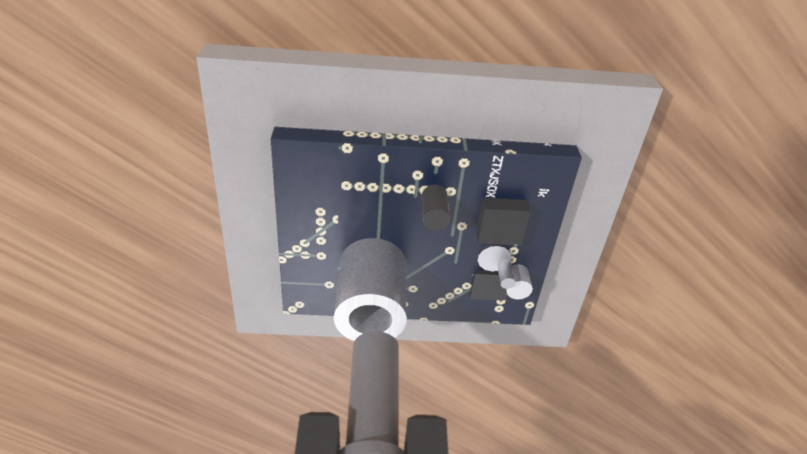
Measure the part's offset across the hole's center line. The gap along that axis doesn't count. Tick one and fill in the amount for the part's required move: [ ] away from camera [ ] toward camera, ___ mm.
Away from camera, 3.2 mm
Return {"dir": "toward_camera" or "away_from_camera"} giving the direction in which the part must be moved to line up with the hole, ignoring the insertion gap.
{"dir": "away_from_camera"}
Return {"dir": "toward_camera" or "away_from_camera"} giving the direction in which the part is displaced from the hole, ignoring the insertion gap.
{"dir": "toward_camera"}
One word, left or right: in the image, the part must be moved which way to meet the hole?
left
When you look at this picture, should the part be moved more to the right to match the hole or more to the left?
left
